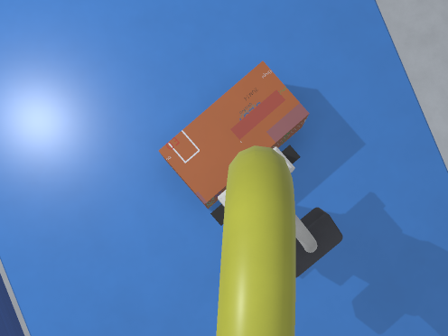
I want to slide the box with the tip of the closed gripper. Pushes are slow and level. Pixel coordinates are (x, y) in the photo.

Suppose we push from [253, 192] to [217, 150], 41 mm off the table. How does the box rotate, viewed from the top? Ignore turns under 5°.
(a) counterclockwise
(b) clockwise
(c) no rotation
b
